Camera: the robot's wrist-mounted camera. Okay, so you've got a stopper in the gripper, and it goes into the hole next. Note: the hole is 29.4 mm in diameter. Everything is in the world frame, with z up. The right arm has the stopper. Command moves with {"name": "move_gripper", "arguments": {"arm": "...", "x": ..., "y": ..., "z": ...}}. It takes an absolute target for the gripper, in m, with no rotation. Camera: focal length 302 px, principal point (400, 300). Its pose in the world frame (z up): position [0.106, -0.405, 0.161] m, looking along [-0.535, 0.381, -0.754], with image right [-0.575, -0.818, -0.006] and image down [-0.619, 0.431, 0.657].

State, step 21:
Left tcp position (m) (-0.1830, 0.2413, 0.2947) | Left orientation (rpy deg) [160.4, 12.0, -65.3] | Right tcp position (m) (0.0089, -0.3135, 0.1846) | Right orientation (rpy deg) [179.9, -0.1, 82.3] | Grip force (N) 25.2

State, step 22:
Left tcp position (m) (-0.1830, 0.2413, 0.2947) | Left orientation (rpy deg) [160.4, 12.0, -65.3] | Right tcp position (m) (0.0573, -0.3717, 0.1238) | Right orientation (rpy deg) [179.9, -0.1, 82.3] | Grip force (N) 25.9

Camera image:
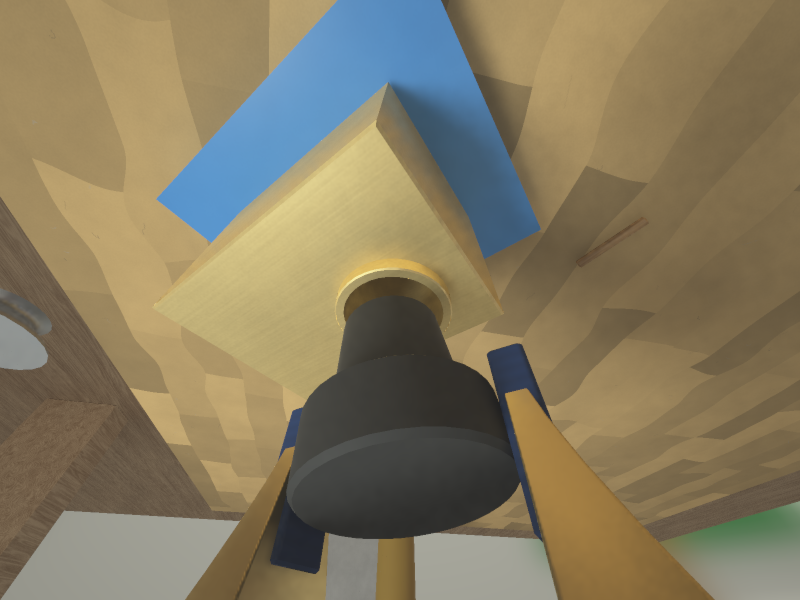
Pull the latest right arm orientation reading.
[179.9, -0.1, 82.3]

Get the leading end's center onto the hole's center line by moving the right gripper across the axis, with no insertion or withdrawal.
{"name": "move_gripper", "arguments": {"arm": "right", "x": 0.0570, "y": -0.3719, "z": 0.1238}}

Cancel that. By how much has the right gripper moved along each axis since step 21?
(0.0484, -0.0582, -0.0608)

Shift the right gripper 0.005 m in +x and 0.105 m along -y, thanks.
{"name": "move_gripper", "arguments": {"arm": "right", "x": 0.0623, "y": -0.4767, "z": 0.1238}}
